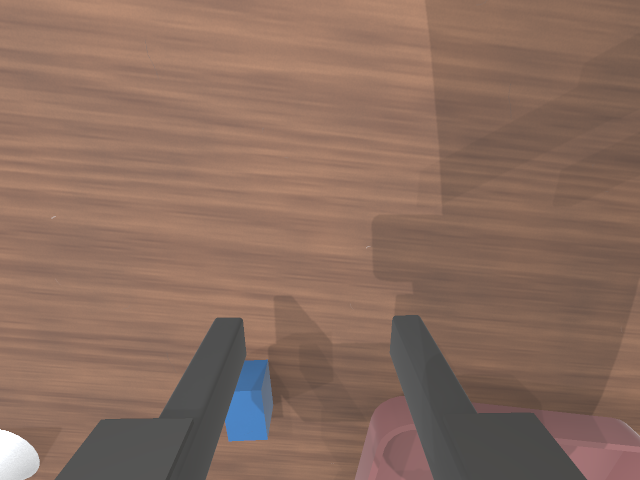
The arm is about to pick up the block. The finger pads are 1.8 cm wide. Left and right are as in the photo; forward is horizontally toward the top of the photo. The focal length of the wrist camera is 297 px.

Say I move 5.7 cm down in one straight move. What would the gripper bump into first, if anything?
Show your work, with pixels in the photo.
Path of the gripper's tip: (318, 336) to (317, 272)
Height above the table: 5.1 cm to -0.6 cm
After 5.2 cm, a finger hits the table at (387, 261).
Answer: The table
